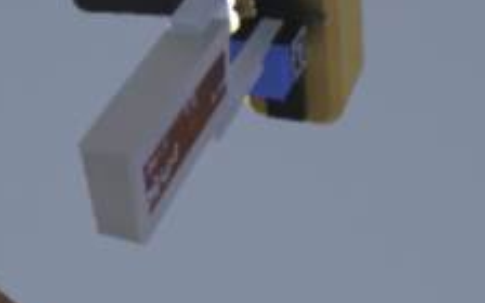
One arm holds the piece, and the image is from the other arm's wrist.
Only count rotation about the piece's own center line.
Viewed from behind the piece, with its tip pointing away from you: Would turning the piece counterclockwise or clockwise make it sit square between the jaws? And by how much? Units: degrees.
6.0 degrees clockwise
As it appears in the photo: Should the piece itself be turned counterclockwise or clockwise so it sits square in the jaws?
Counterclockwise
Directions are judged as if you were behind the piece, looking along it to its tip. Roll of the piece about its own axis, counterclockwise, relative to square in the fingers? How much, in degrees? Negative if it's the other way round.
+6.0
